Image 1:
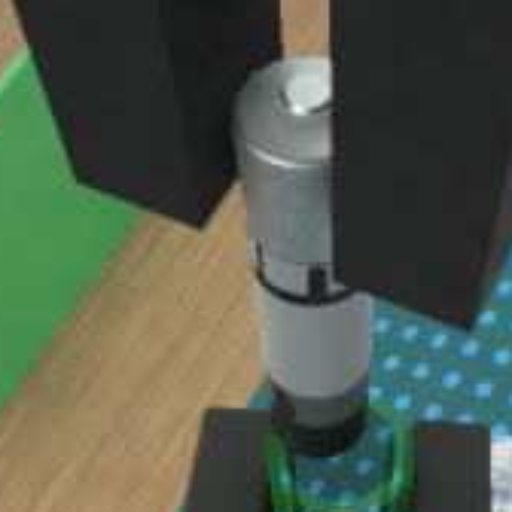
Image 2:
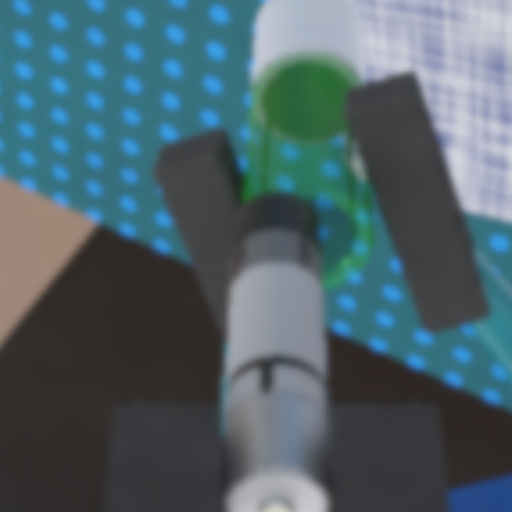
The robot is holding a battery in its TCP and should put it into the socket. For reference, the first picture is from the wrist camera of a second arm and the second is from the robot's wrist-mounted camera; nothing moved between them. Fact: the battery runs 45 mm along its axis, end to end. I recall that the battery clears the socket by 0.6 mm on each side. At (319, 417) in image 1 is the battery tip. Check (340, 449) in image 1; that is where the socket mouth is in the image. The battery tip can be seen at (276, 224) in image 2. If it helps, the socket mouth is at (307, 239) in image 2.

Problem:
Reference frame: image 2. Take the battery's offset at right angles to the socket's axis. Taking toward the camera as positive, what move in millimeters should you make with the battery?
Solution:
-2 mm

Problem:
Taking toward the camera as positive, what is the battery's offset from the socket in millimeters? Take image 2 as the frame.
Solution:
2 mm

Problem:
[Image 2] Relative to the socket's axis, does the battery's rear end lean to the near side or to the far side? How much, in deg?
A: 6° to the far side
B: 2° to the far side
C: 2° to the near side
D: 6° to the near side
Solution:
B

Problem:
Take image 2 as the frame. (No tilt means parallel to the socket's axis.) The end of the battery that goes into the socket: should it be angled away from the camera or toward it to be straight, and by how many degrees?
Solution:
Away from the camera, 2°

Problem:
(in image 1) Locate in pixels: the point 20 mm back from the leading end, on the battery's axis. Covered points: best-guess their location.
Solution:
(315, 311)

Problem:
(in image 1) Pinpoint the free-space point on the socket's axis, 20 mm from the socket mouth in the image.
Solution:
(339, 341)

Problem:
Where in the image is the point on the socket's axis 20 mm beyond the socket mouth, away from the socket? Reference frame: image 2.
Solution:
(306, 348)

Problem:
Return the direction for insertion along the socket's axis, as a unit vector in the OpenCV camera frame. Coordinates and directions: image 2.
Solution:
[0.02, -0.61, 0.79]

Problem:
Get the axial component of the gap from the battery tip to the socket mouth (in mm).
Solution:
0

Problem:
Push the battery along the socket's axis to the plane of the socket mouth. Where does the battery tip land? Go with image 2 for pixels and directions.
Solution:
(276, 222)

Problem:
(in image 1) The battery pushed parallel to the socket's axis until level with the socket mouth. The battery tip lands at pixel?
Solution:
(319, 419)
